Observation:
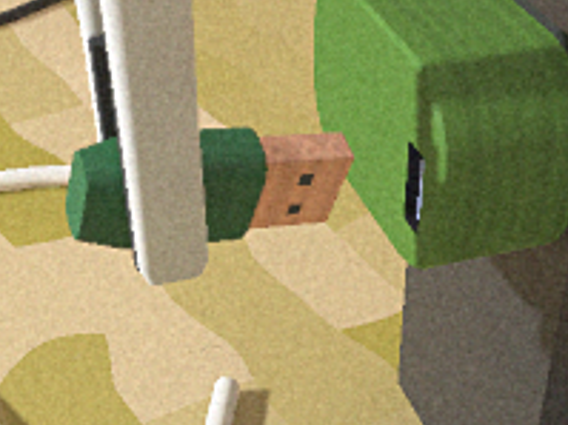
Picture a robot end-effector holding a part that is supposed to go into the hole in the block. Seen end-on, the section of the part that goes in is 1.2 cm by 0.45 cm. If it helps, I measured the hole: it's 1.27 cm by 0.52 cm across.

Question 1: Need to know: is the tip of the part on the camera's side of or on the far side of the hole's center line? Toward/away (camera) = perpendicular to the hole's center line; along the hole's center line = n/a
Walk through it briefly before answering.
Leading end at [334, 178], hole at [413, 189]
Gap along the axis ≈ 14.4 mm
Pushed straight in, it lands at [439, 159]
Its miss has a component of 30.5 px towards the camera
Scale that way ≈ 2.82 px/mm
Offset = 30.5 / 2.82 = 10.8 mm
=> Camera's side

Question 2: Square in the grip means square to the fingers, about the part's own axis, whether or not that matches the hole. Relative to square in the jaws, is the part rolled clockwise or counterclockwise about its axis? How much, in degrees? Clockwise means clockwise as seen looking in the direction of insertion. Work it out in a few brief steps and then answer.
Across its leading end, its midline runs from [328, 165] to [341, 191]
Square in the fingers, that would run from [327, 170] to [342, 186]
So it's rolled about 21° clockwise
=> Clockwise, 21°

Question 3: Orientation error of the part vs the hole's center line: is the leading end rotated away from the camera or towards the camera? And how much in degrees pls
Away, 10°

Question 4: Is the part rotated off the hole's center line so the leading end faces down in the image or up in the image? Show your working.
Leading end at [334, 178]
30 mm back along its center line: [103, 194]
If it were straight, that would be at [98, 221]
The difference has a component of 24.7 px up in the image
At about 8.64 px/mm, that's 24.7 / 8.64 = 2.9 mm
Its rear end leans asin(2.9 / 30) = 6° that way, so its leading end points down in the image
=> Down

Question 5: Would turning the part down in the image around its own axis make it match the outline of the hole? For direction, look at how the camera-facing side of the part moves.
No

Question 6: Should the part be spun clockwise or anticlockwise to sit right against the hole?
anticlockwise

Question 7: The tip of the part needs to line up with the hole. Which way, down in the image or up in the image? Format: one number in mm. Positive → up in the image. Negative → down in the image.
-3.3

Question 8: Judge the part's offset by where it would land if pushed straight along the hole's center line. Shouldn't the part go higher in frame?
No
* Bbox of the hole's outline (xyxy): [403, 139, 424, 237]
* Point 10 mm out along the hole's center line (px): [345, 201]
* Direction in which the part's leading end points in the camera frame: [0.90, -0.13, 0.41]
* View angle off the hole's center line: 69°
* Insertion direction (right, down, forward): [0.95, -0.21, 0.24]
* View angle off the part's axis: 63°
